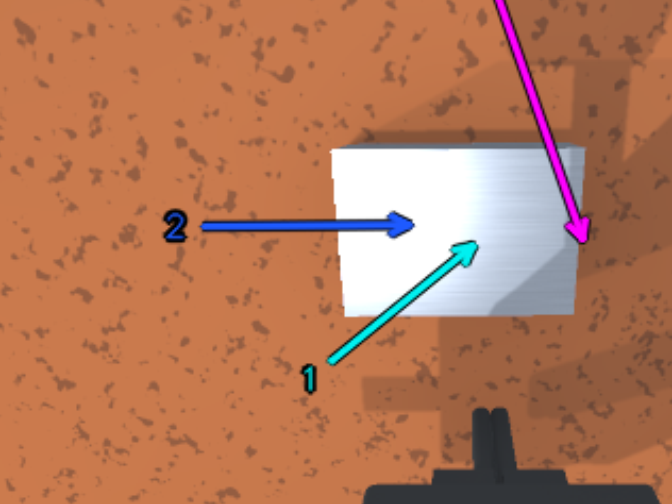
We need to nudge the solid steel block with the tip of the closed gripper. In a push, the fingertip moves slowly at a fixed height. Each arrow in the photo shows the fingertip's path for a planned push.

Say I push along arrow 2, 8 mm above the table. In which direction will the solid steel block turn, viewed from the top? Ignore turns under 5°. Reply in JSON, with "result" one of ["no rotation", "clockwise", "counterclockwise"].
{"result": "no rotation"}
